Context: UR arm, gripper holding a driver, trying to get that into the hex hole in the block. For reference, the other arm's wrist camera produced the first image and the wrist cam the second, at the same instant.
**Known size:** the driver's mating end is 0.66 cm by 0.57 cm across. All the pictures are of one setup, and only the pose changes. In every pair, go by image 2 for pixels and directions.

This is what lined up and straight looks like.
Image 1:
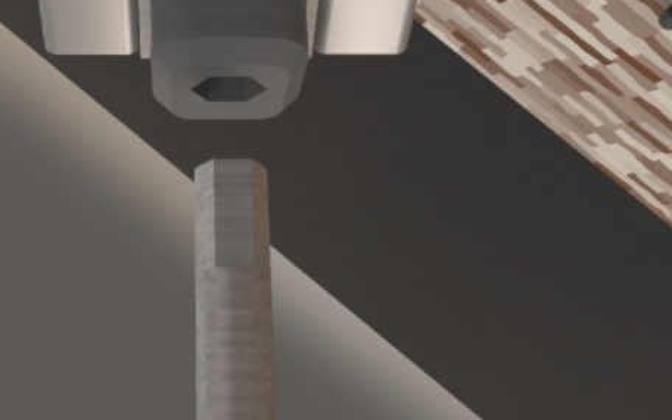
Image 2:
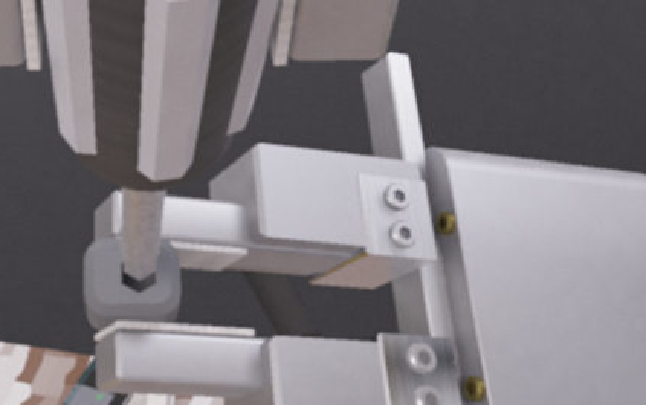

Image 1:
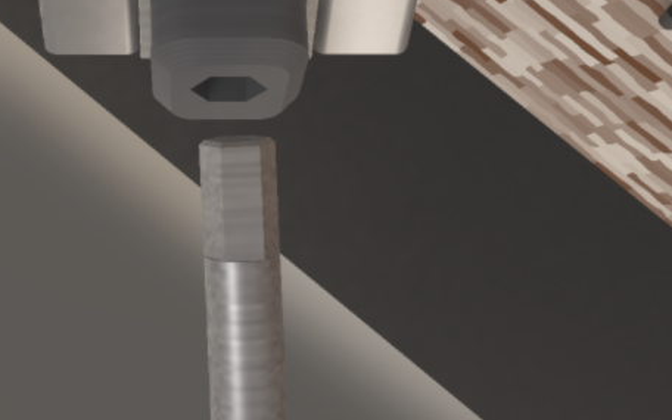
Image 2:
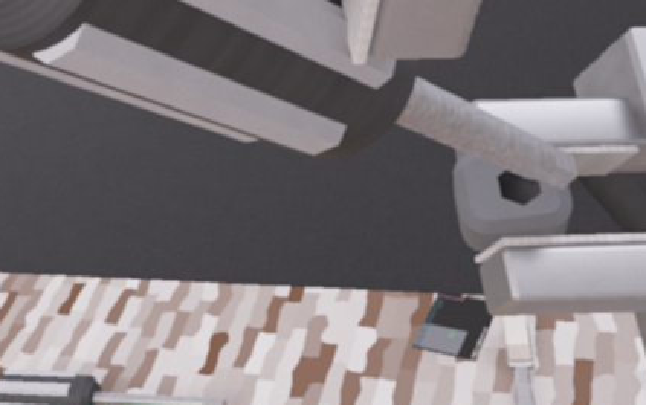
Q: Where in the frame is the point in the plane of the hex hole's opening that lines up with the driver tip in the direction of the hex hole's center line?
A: (556, 181)

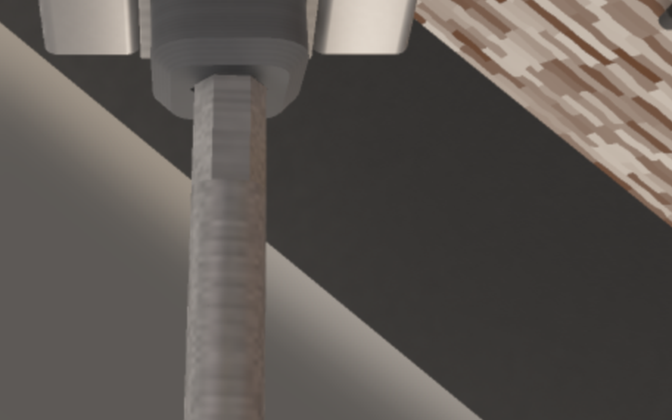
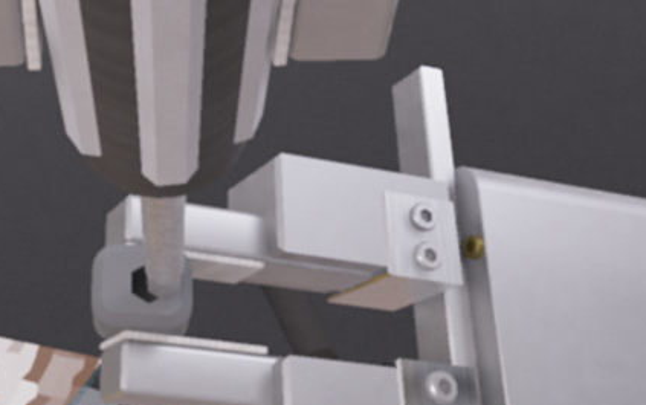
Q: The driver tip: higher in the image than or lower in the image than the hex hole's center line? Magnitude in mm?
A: 0.2 mm lower
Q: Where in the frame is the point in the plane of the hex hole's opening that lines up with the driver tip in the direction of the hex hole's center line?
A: (164, 283)
